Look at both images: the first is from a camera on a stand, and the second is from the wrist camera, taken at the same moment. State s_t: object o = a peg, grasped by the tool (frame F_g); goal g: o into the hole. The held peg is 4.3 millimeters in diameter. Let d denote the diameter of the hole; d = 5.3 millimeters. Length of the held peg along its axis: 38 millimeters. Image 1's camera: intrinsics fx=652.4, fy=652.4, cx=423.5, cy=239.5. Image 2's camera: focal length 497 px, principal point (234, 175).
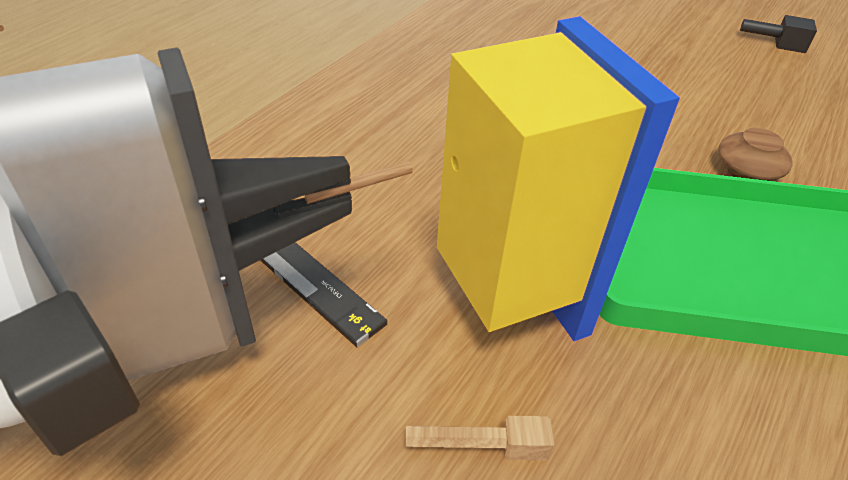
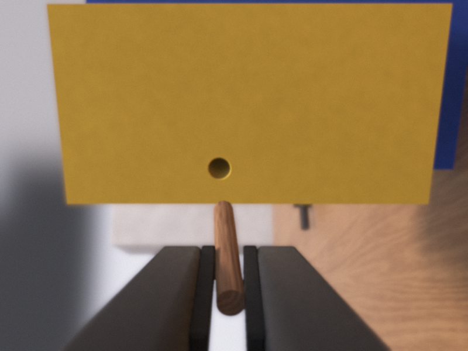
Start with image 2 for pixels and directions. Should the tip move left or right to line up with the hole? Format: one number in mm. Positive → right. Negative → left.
-1.7
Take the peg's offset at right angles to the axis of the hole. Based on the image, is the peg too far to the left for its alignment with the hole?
No
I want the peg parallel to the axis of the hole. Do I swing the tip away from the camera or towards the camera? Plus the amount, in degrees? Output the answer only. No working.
Towards, 0.4 degrees
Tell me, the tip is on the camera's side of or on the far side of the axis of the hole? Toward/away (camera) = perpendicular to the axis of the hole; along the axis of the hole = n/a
Far side
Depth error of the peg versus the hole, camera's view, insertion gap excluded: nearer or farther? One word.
farther
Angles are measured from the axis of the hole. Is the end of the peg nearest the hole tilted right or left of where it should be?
left
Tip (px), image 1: (410, 167)
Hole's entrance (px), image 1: (455, 163)
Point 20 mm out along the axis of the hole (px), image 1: (402, 176)
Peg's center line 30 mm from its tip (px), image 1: (328, 190)
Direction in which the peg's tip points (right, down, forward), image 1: [0.91, -0.30, 0.27]
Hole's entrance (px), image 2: (219, 168)
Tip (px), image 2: (223, 210)
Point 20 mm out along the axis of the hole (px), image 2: (216, 195)
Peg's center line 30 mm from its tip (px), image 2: (228, 276)
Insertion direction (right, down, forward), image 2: [0.00, -0.29, 0.96]
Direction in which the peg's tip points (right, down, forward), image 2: [-0.05, -0.28, 0.96]
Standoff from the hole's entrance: 14.9 mm
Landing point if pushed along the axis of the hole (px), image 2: (224, 188)
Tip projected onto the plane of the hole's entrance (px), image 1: (448, 157)
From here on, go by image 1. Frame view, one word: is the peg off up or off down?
up
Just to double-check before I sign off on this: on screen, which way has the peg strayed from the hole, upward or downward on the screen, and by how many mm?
Upward, 2.5 mm
